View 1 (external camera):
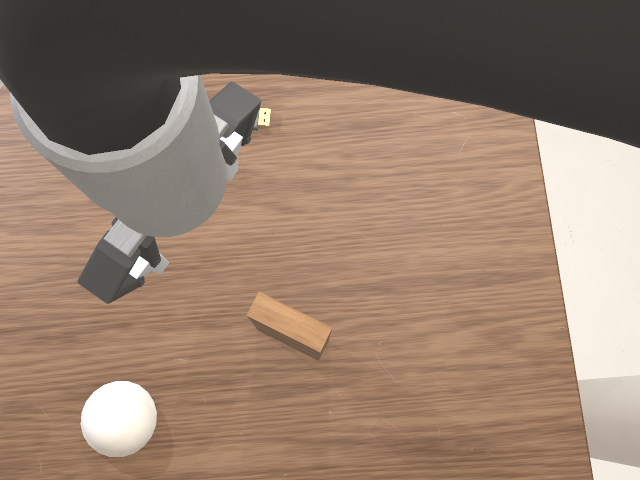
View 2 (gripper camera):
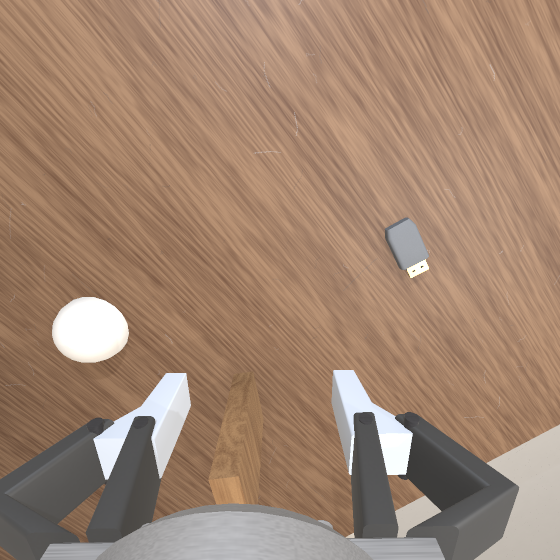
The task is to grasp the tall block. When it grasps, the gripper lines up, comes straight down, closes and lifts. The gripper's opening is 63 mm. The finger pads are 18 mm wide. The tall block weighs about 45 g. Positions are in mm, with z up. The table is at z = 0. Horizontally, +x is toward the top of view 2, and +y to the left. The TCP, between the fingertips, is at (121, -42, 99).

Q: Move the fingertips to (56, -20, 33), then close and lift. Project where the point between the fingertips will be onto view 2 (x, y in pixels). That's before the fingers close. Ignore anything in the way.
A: (237, 400)

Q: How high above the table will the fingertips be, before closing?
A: 33 mm

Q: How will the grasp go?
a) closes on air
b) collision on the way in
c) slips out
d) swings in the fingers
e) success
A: e

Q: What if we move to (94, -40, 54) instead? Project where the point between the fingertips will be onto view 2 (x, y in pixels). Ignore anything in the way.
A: (262, 375)

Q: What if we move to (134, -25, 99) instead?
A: (218, 363)
